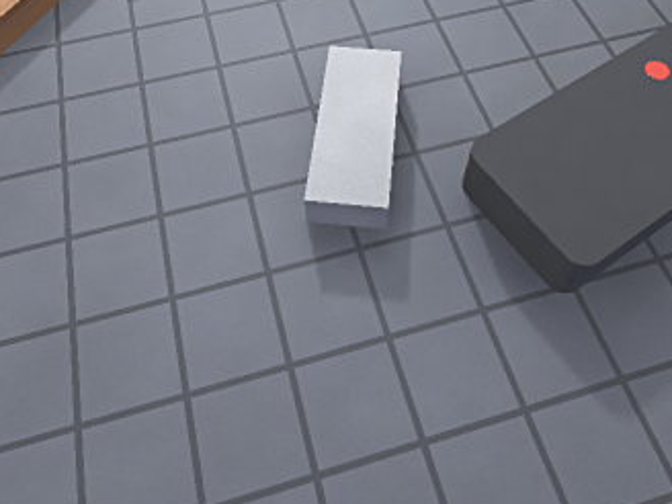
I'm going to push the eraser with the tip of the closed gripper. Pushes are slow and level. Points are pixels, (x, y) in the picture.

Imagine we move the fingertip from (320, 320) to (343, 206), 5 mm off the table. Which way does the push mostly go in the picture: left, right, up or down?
up

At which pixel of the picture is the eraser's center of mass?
(356, 132)

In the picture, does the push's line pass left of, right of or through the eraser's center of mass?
Through it

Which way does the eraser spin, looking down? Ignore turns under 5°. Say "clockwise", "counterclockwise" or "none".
none
